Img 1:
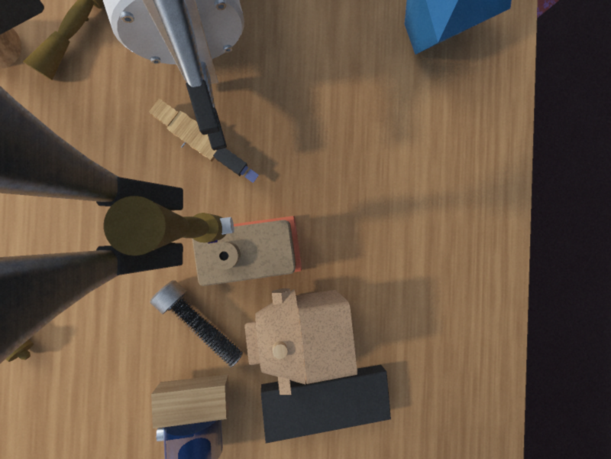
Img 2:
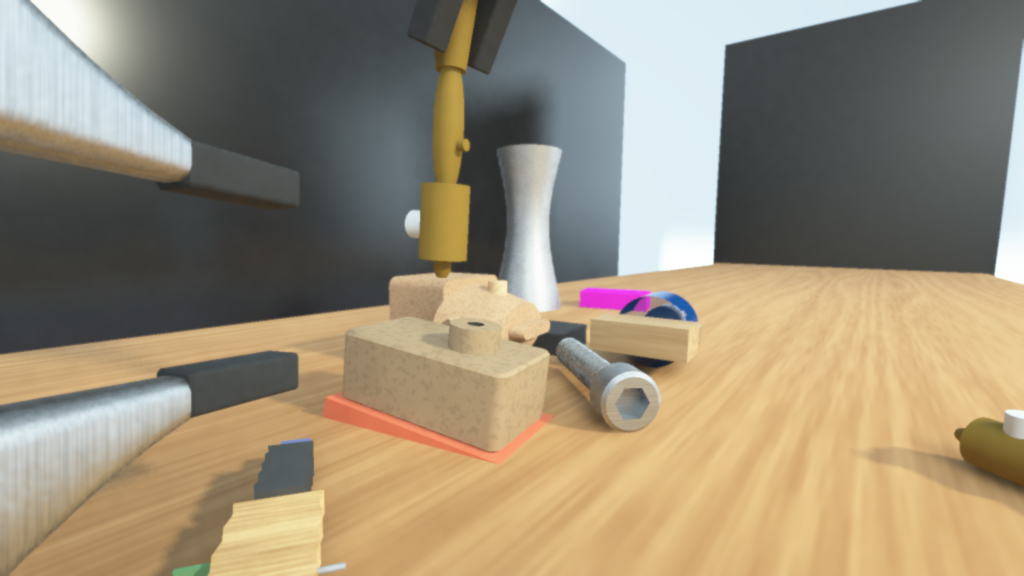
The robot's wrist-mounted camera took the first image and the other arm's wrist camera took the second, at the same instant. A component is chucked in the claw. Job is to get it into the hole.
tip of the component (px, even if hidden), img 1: (217, 228)
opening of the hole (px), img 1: (223, 255)
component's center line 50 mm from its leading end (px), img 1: (180, 227)
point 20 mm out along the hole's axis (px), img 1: (212, 260)
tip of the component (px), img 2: (441, 277)
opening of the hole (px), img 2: (475, 324)
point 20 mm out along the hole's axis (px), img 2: (482, 257)
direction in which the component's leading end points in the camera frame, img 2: [-0.06, 0.99, 0.13]
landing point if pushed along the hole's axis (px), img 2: (437, 330)
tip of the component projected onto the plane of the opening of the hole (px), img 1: (225, 228)

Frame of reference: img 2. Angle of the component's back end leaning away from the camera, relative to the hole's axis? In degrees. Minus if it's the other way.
1

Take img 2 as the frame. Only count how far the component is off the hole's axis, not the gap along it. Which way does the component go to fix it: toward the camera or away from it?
Away from the camera, 11.3 mm.

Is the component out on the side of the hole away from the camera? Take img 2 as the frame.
No

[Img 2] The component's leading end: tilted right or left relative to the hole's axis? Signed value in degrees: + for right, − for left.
2

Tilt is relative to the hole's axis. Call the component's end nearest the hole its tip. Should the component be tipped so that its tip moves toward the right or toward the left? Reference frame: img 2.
Its tip should move toward the left.
